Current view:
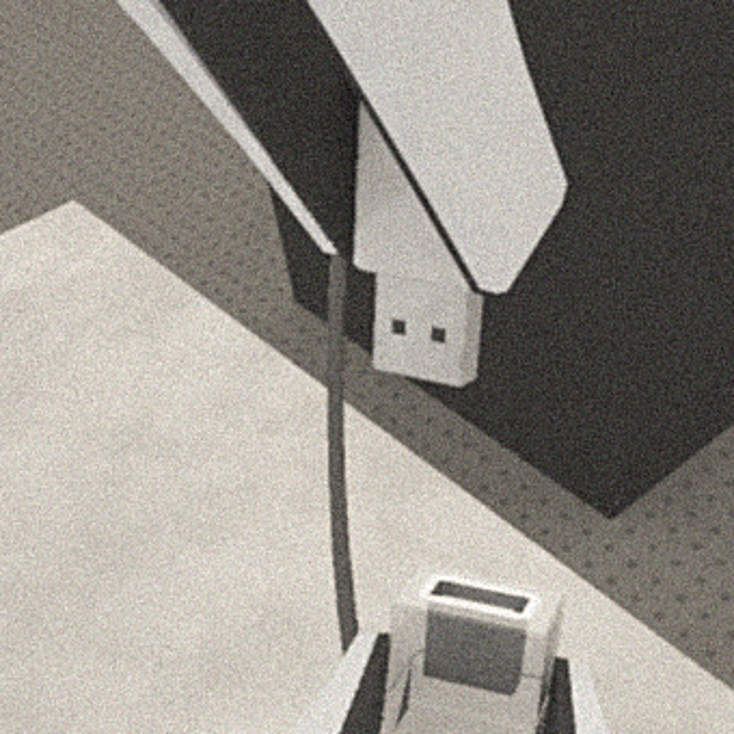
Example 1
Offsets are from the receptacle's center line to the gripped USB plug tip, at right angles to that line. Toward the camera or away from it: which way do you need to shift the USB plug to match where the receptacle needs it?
Toward

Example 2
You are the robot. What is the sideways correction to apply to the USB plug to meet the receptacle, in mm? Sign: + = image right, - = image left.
+9.1 mm
